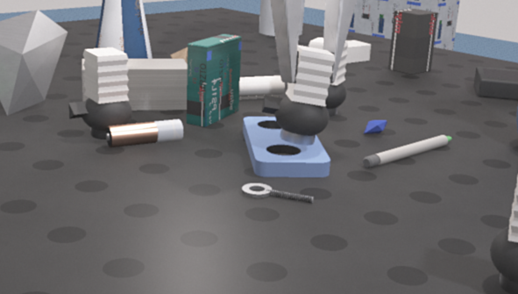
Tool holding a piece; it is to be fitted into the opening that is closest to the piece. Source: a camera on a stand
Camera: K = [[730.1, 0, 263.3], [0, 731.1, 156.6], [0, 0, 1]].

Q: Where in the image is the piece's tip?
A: (296, 140)

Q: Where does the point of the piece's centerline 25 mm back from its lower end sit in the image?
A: (304, 102)

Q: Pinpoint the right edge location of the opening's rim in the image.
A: (301, 151)

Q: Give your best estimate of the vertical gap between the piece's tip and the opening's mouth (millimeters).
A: 6

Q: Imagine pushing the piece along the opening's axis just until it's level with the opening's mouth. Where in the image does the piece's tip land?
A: (296, 150)

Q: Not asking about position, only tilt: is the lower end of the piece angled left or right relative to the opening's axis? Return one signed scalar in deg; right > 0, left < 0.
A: -7

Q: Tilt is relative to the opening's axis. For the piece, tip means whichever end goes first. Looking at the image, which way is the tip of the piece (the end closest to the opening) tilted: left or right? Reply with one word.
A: left

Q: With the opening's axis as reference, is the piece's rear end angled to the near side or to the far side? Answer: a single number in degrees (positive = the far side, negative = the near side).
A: +5

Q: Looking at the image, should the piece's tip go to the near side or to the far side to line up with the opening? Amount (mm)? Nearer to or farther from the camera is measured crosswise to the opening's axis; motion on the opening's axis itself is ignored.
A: 1 mm to the near side
